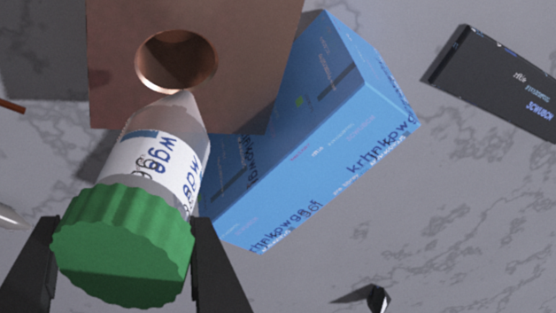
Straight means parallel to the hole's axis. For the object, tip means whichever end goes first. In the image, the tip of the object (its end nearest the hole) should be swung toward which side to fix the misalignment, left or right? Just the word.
left

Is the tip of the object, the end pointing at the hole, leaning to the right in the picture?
Yes

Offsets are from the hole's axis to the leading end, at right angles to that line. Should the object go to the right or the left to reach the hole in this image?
The left

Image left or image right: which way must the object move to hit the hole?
Image left

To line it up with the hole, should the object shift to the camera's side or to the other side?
the other side

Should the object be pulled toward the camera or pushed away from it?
pushed

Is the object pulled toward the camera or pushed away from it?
pulled

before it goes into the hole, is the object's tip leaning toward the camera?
no
